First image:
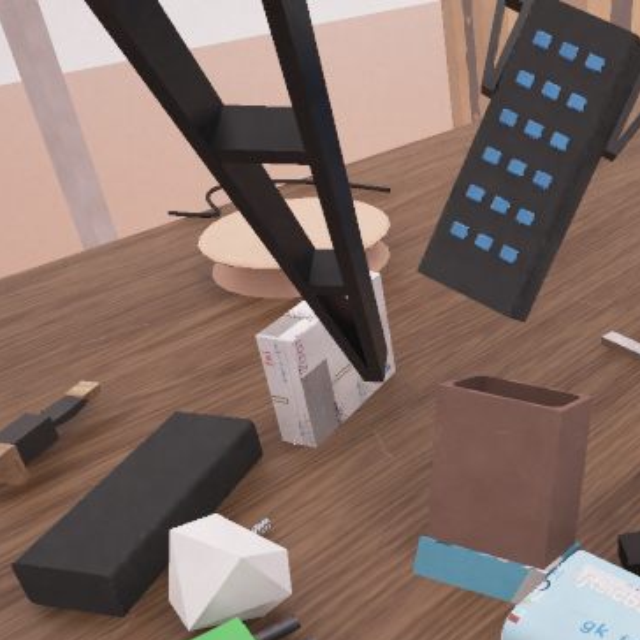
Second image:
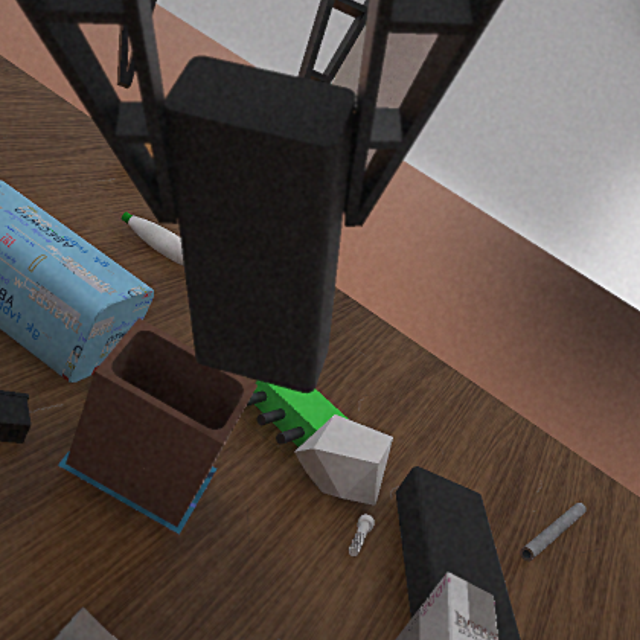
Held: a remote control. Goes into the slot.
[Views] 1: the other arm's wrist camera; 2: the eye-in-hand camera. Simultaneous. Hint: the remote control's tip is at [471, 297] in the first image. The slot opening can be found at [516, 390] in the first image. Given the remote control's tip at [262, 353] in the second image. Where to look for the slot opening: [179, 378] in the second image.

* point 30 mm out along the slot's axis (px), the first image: [526, 296]
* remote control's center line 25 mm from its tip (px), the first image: [504, 223]
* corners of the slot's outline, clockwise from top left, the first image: [447, 384], [480, 374], [584, 396], [557, 408]
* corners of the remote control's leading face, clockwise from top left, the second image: [215, 312], [330, 343], [312, 396], [192, 362]
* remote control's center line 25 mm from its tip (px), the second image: [262, 299]
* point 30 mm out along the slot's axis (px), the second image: [207, 315]
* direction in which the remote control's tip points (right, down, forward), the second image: [-0.05, 0.60, 0.80]
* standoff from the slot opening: 27 mm
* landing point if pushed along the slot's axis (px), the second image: [233, 406]
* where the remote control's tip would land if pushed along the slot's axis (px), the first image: [465, 380]
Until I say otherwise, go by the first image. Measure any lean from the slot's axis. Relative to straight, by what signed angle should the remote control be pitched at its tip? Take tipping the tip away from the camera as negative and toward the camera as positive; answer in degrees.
-5.3°
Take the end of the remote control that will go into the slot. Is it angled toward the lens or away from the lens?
Toward the lens
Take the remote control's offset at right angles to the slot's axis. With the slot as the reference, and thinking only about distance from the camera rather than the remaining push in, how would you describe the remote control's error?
Further from the camera than the target
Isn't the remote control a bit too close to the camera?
No
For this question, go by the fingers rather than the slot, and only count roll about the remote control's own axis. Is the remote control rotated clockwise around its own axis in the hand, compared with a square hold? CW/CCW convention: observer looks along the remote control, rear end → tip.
yes
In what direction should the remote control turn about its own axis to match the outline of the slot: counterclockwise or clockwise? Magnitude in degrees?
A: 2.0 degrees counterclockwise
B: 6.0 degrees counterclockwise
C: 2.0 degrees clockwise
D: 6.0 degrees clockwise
D
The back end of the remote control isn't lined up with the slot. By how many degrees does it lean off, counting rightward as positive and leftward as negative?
+19.3°
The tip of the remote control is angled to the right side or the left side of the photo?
It is angled to the left side.
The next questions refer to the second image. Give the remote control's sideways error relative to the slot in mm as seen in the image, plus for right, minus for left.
+18 mm
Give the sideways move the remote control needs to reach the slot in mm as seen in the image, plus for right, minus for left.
-18 mm
